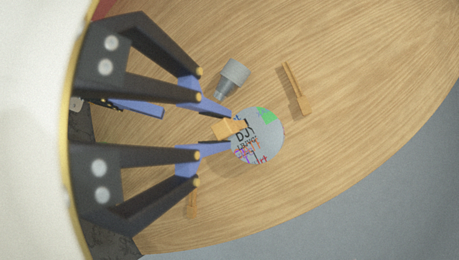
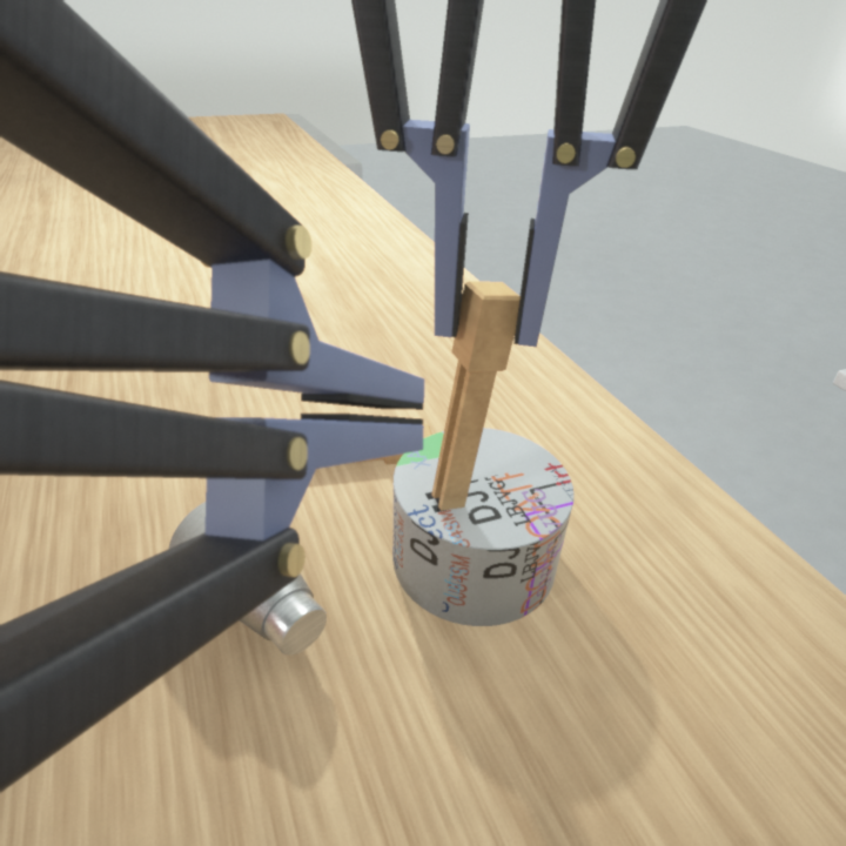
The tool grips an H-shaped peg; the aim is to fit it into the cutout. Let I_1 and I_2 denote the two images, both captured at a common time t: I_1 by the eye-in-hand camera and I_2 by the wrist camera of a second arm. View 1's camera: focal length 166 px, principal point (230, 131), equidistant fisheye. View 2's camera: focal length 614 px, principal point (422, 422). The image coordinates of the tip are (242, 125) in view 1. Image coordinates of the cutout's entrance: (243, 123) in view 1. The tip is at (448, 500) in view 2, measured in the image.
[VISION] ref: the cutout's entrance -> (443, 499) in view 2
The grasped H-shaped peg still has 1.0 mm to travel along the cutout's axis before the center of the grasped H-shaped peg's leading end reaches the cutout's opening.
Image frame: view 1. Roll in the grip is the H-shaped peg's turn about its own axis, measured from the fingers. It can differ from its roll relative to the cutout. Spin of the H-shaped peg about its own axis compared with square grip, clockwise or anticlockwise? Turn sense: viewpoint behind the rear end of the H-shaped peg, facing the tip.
Anticlockwise

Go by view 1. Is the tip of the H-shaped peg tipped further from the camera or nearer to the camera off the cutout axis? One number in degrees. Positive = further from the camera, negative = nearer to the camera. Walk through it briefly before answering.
Tip at (242, 125)
50 mm back along its center line: (232, 127)
If it were straight, that would be at (227, 122)
The difference has a component of 5.5 px nearer to the camera
At about 0.94 px/mm, that's 5.5 / 0.94 = 5.9 mm
Its rear end leans asin(5.9 / 50) = 7° that way, so its tip points further from the camera
Answer: +7

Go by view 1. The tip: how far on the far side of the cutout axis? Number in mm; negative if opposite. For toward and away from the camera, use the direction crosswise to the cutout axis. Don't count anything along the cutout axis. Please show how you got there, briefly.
View 1: tip at (242, 125), cutout at (243, 123)
View 2: tip at (448, 500), cutout at (443, 499)
Let g be the gap along the axis, d the offset away from view 1's camera, and s the offset downward in view 1
s ≈ 2.1 mm
In view 1 it looks 1.0 mm out along the axis: 0.29 g + 0.96 d - 0.02 s = 1.0
In view 2 it looks -0.2 mm out along the axis: 0.73 g - 0.66 d - 0.19 s = -0.2
Solving: g = 1.0 mm, d = 0.8 mm
Answer: +0.8

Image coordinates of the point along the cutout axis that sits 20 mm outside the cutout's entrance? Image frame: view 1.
(238, 122)

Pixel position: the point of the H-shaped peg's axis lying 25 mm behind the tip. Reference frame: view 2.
(459, 447)

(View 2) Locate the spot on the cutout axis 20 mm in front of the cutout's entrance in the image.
(446, 460)

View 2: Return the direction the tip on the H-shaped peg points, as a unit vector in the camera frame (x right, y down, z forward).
[-0.15, 0.84, 0.52]

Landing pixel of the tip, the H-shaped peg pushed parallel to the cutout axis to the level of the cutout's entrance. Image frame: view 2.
(447, 502)

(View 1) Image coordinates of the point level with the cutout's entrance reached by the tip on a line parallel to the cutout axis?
(242, 125)
